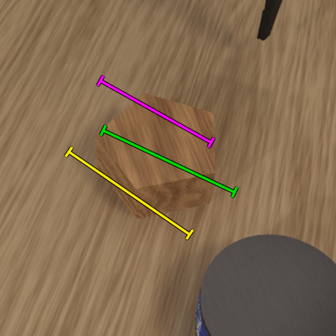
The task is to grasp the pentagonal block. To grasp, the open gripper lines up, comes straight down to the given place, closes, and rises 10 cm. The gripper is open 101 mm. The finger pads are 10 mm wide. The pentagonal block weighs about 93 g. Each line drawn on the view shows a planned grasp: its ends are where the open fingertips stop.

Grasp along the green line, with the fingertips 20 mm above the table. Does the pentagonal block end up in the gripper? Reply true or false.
true
